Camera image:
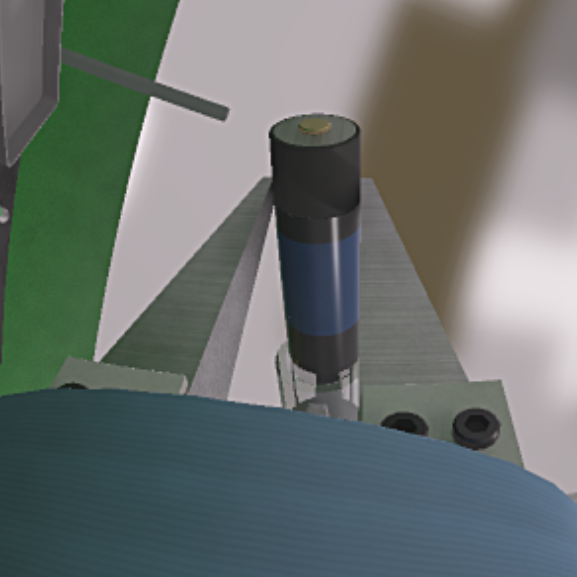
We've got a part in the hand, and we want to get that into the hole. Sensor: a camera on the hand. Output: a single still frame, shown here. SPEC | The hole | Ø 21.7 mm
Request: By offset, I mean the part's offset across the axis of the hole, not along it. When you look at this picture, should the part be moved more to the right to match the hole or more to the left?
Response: left
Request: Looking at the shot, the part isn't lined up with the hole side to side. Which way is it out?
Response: Right
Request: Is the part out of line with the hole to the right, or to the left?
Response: right
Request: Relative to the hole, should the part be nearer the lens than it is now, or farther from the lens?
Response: Farther
